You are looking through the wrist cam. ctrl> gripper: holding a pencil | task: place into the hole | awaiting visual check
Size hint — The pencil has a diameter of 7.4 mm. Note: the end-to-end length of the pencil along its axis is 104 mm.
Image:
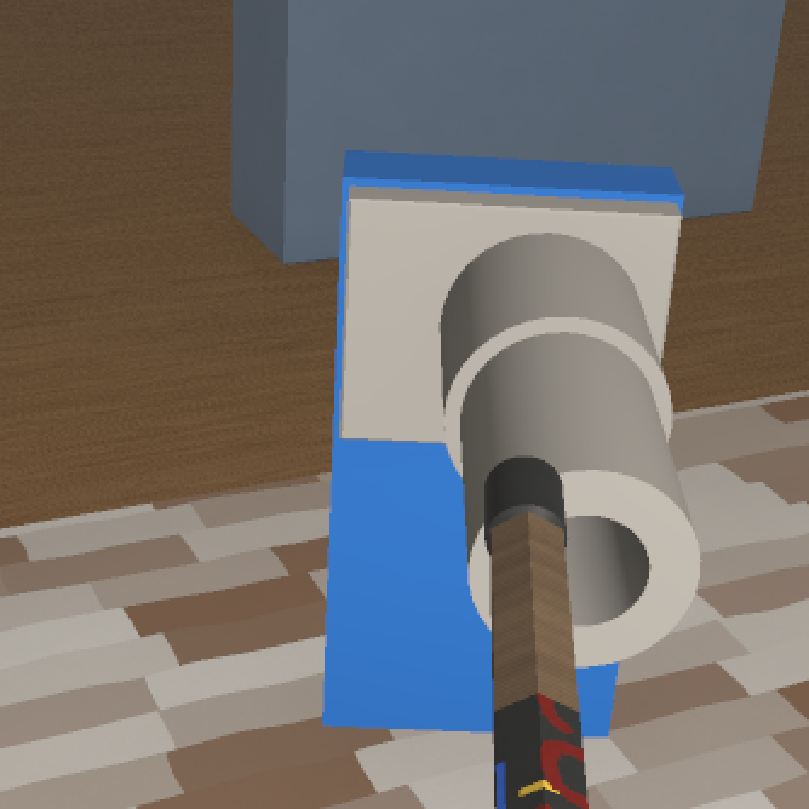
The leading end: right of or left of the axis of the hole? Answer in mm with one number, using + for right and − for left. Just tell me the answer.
-5

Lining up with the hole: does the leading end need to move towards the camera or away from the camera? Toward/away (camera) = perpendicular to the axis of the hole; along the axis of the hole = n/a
Away

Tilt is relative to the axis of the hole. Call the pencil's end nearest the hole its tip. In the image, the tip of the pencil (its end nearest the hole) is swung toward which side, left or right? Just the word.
right

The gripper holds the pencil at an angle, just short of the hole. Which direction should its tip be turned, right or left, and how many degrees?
Left, 2 degrees

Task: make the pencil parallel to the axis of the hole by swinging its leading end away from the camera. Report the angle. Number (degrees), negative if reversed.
+3

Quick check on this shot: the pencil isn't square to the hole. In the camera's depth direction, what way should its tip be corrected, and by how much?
Away from the camera, 3°

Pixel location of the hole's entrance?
(584, 571)

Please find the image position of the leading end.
(523, 483)

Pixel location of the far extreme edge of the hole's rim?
(592, 625)

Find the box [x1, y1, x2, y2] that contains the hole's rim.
[519, 515, 649, 626]

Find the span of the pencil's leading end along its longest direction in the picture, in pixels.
57 px

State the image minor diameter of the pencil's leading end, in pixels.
48 px

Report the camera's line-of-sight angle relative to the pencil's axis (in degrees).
32°

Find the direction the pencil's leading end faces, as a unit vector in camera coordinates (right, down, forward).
[0.03, -0.51, 0.86]

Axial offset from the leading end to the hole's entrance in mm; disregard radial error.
8 mm

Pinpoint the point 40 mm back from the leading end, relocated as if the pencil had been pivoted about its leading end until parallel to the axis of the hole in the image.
(556, 751)

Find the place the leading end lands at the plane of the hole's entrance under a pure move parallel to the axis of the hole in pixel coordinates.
(518, 443)
